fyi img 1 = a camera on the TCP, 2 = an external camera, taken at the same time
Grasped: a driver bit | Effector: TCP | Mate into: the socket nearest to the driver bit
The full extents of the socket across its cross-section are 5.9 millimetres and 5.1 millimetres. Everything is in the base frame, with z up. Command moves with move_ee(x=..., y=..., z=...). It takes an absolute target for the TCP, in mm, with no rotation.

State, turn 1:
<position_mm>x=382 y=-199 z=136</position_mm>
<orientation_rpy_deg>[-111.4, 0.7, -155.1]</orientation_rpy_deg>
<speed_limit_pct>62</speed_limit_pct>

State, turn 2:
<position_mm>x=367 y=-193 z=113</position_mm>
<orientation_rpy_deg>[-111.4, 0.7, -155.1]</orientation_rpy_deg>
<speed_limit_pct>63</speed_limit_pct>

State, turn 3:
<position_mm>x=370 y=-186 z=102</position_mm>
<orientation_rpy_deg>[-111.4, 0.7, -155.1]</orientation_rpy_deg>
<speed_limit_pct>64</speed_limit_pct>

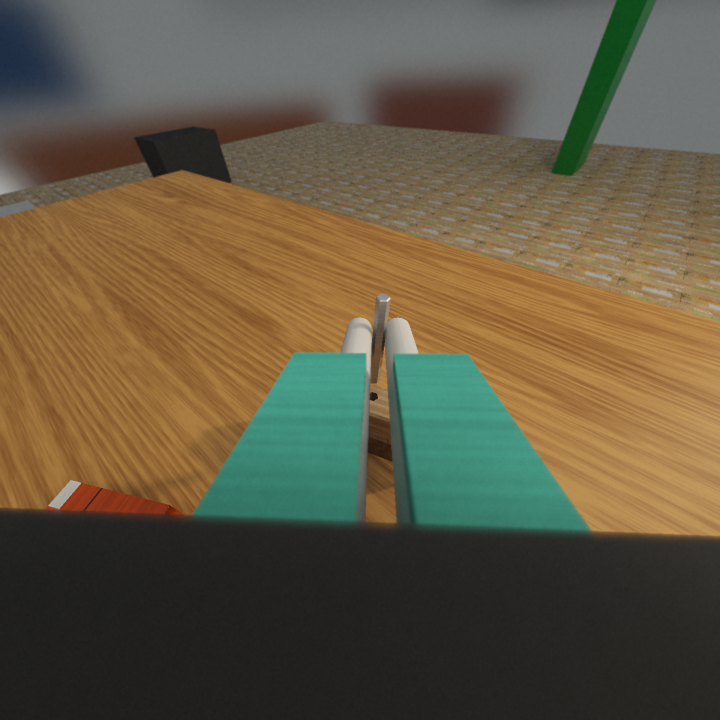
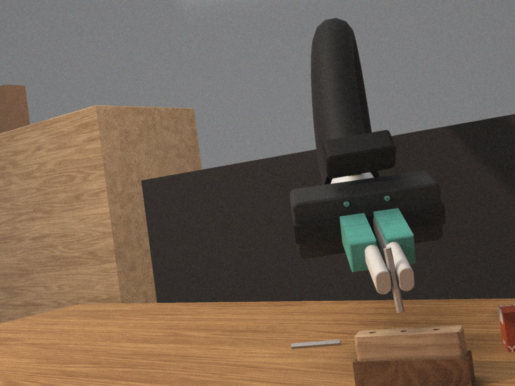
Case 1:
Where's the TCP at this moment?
x=370 y=-186 z=102
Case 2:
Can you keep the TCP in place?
move_ee(x=370, y=-186, z=102)
